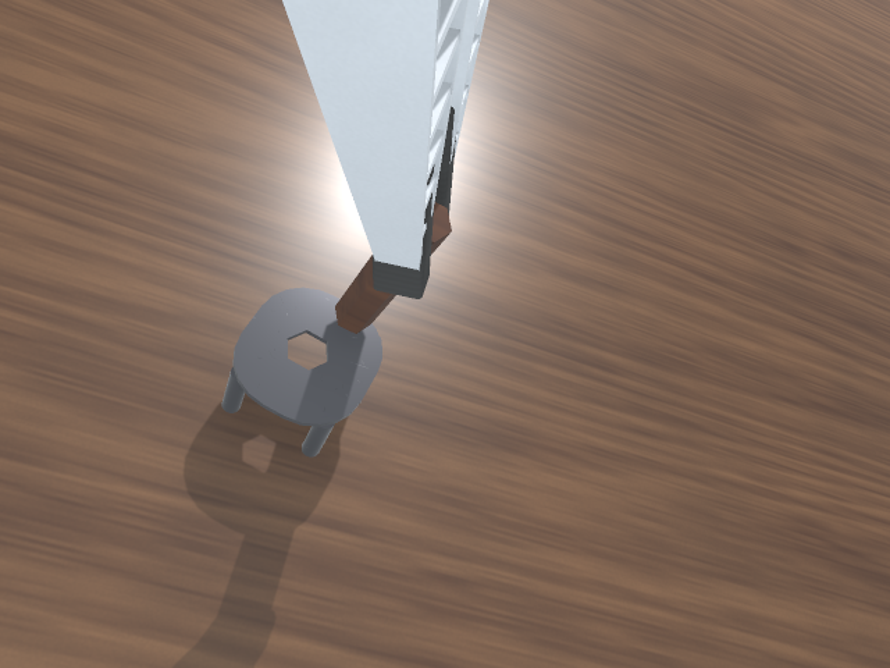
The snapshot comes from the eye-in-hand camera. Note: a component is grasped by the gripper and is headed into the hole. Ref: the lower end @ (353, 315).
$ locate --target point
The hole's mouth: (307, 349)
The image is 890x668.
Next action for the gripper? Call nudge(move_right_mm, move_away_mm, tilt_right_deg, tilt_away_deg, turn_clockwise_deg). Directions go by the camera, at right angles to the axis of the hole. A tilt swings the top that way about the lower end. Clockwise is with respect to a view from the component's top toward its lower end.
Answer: nudge(-7.1, -14.0, -6, 9, 8)
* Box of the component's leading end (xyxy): [335, 297, 370, 333]
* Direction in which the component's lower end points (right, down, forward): [-0.40, 0.35, 0.85]
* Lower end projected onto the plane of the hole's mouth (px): (350, 321)
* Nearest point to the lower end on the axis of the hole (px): (310, 343)
